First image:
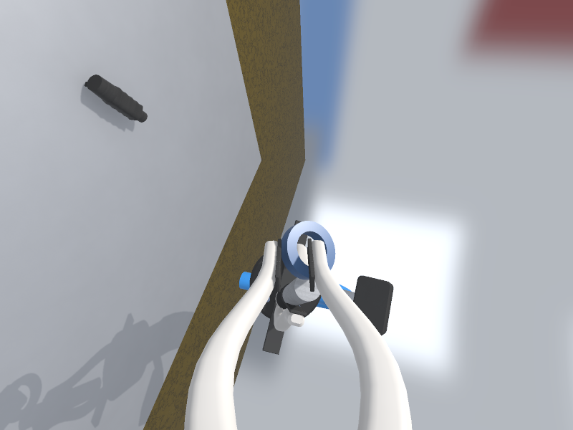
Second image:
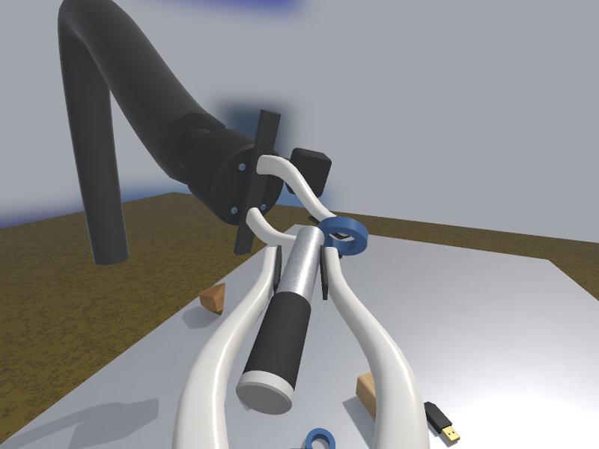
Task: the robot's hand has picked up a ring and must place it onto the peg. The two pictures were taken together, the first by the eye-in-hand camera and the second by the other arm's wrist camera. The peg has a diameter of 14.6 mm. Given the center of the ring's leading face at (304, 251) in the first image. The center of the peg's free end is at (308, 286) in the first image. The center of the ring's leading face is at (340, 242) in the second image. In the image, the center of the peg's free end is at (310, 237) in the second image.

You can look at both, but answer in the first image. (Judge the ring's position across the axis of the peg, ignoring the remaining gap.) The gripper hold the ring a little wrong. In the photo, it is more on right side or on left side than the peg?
Left side
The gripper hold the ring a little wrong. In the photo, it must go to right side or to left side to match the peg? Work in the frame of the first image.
Right side
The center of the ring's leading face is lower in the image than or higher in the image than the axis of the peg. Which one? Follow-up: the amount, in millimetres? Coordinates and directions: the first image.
16.8 mm higher
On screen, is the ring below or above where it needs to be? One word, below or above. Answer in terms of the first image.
above
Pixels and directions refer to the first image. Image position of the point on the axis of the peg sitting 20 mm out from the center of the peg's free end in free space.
(317, 281)
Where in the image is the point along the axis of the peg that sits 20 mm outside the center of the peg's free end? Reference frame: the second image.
(316, 217)
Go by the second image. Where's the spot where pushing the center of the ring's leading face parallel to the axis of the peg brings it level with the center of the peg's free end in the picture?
(339, 250)
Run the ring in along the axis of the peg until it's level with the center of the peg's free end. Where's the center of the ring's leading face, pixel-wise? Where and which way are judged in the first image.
(301, 254)
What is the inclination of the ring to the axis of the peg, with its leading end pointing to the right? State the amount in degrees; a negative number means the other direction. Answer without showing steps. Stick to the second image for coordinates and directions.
-0.1
